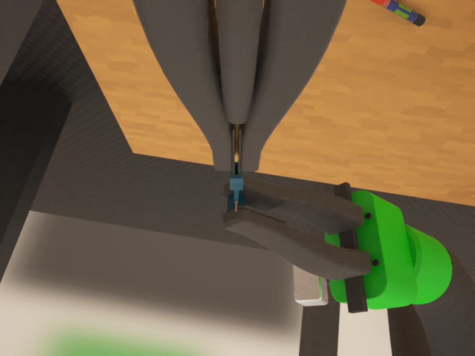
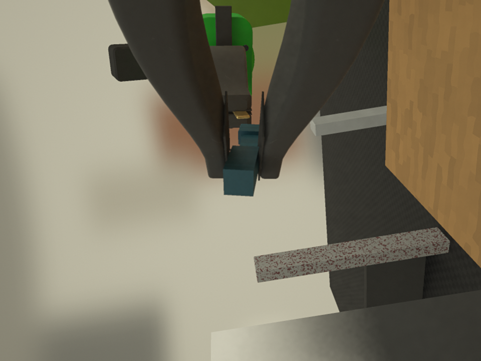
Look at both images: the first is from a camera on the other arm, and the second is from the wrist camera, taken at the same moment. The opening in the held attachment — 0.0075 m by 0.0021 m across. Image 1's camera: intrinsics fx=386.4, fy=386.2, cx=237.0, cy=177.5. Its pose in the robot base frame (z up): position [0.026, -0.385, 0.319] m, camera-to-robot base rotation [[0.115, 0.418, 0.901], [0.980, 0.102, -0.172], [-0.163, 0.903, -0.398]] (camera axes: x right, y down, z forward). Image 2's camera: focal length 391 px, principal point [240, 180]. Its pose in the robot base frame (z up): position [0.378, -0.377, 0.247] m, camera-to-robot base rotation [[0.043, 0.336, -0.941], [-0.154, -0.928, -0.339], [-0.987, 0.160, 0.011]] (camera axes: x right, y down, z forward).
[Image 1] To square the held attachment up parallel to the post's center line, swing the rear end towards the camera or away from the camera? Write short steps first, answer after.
Leading end at [236, 168]
30 mm back along its center line: [236, 200]
If it were straight, that would be at [236, 183]
The difference has a component of 17.2 px towards the camera
At about 1.72 px/mm, that's 17.2 / 1.72 = 10.0 mm
Its rear end leans asin(10.0 / 30) = 19° that way, so its leading end points away from the camera
Final answer: Away
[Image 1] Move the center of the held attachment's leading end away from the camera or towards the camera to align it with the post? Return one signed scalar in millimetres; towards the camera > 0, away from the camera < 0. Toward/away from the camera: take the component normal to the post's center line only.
0.0
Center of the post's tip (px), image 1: [236, 154]
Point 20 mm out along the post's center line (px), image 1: [236, 167]
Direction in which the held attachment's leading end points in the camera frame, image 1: [0.01, -0.57, -0.82]
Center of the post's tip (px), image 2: [243, 117]
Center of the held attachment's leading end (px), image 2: [253, 130]
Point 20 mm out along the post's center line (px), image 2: [252, 129]
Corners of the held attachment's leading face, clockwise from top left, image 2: [240, 123], [266, 124], [266, 138], [240, 137]
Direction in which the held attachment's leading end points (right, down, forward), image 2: [0.13, -0.45, 0.89]
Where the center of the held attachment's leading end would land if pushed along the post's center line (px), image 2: [243, 116]
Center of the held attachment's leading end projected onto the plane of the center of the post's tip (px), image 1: [237, 154]
